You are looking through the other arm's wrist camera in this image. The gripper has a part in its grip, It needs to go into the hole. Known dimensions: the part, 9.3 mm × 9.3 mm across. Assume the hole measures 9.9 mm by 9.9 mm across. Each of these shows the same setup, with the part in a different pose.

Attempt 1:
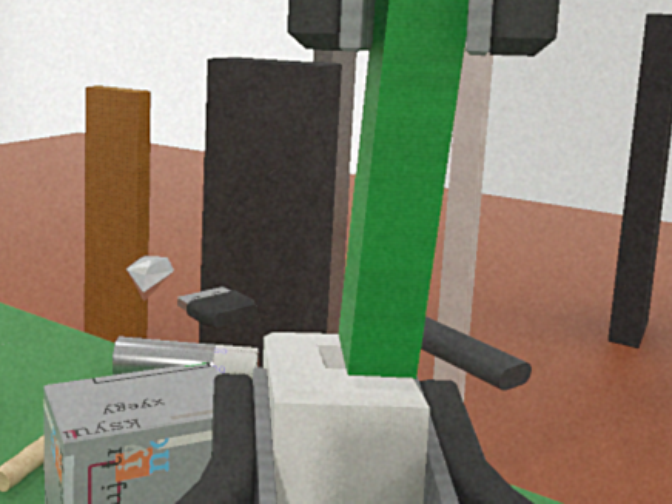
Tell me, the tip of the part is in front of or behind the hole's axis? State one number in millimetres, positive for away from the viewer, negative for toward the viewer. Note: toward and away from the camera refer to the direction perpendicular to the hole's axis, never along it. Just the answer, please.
-19.4
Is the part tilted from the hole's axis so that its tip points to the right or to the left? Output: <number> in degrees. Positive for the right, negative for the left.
-3
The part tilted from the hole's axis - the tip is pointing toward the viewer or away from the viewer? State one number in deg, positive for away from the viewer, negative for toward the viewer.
11
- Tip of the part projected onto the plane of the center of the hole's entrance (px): (372, 413)

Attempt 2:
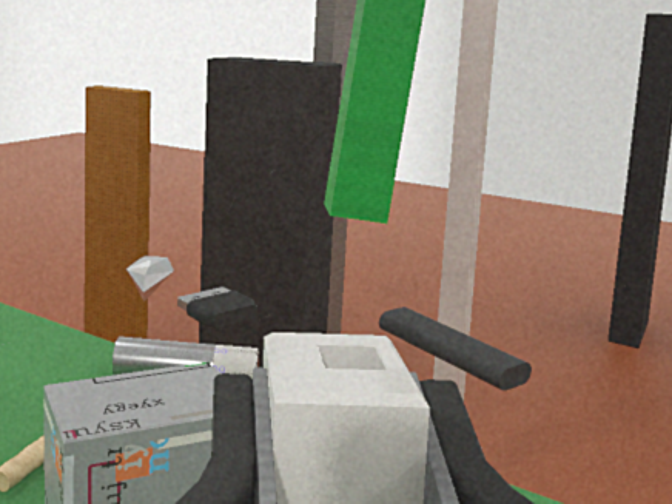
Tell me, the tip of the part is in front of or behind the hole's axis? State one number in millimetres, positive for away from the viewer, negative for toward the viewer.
2.5
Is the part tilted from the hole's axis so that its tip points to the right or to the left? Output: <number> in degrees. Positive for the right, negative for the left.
-6
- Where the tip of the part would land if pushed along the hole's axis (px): (347, 349)

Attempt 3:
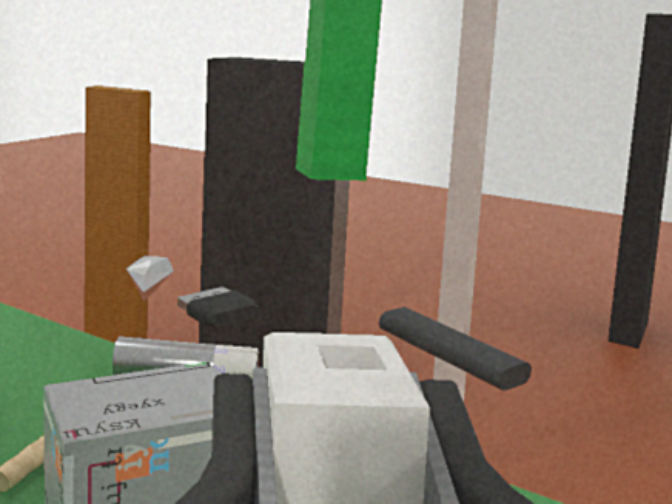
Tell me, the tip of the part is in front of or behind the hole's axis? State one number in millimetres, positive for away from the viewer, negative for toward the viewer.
2.4
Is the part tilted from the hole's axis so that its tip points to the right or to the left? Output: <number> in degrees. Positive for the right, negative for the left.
-2
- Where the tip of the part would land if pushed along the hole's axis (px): (322, 347)

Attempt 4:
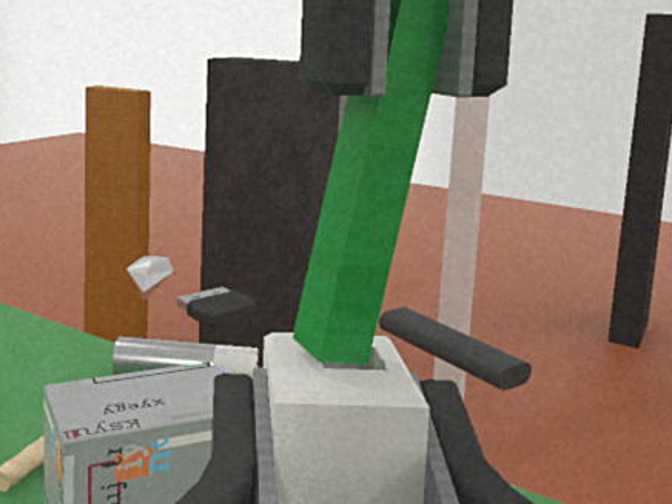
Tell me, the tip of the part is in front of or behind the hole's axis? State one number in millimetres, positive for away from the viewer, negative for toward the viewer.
-1.6
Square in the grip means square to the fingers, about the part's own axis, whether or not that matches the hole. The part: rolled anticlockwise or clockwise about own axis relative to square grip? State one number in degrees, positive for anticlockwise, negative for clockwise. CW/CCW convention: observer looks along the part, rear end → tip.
7
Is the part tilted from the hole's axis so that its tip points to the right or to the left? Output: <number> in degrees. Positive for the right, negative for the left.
-10
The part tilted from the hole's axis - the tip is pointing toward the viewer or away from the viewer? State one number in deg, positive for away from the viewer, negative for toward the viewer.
-4
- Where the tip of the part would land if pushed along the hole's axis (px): (328, 357)

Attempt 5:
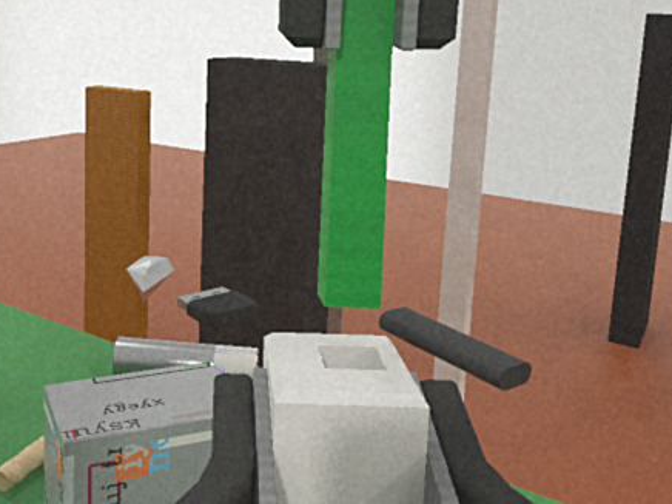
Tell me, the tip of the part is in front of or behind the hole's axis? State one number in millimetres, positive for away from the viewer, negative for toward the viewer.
4.6
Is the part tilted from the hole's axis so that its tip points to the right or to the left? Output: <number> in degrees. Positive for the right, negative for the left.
0
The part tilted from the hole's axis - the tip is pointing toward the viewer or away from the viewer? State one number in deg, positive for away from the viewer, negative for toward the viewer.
-6
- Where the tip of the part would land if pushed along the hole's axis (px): (345, 345)

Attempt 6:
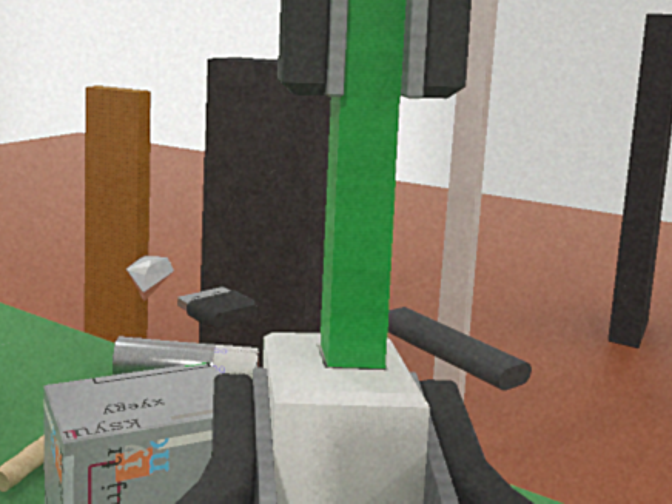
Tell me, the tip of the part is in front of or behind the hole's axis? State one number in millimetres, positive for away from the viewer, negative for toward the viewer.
-0.2
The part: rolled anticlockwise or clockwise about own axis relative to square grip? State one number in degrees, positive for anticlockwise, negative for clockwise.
0
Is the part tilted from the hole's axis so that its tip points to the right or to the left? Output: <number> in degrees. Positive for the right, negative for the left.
0
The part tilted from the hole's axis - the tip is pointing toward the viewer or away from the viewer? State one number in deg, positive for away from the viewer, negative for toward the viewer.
0
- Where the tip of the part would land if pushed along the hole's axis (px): (351, 356)

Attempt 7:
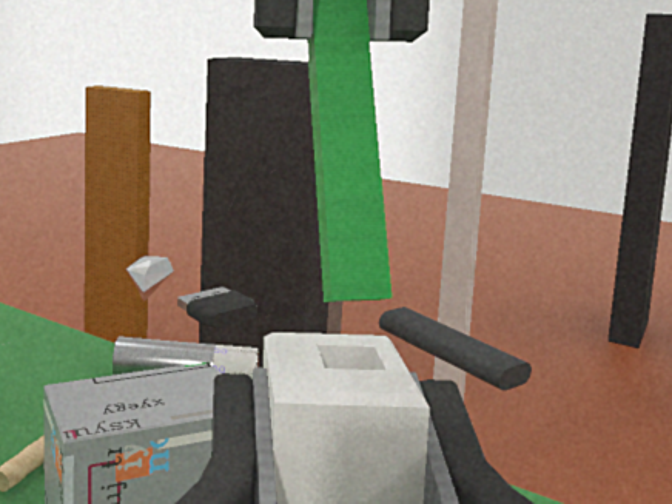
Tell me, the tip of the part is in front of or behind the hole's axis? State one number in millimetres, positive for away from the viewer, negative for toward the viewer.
-4.2
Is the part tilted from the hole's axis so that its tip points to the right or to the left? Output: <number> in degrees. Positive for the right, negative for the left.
7
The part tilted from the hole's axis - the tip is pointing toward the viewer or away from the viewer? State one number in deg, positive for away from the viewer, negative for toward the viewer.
-20
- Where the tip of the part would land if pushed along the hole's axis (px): (353, 366)

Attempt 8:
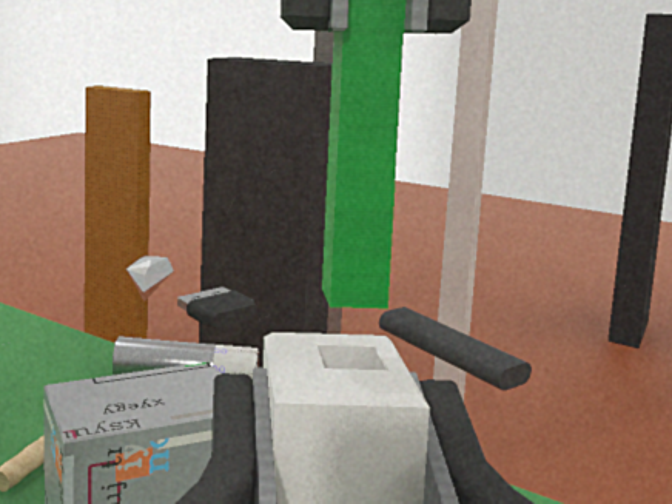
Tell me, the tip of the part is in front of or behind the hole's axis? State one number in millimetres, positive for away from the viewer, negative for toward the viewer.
0.0
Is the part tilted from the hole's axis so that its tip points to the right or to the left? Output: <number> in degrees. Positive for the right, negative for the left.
0
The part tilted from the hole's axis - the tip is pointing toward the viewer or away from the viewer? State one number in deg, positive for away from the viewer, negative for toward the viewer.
0
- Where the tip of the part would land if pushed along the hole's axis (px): (350, 356)
